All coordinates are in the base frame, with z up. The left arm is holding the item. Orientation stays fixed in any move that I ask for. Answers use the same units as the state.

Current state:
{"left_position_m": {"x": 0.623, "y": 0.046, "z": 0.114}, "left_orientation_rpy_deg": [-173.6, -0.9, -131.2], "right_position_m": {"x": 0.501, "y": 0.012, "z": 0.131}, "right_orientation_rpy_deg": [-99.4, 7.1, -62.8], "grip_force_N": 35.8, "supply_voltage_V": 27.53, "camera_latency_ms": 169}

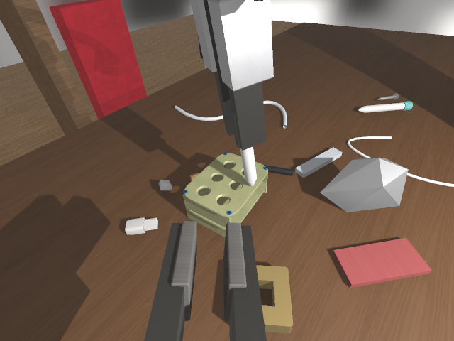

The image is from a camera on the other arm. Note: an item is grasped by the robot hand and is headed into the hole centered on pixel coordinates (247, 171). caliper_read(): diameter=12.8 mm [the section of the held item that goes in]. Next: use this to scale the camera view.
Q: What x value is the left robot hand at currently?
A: 0.623
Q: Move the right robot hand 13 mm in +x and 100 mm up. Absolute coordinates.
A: {"x": 0.514, "y": 0.012, "z": 0.231}
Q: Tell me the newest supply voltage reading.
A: 27.53 V
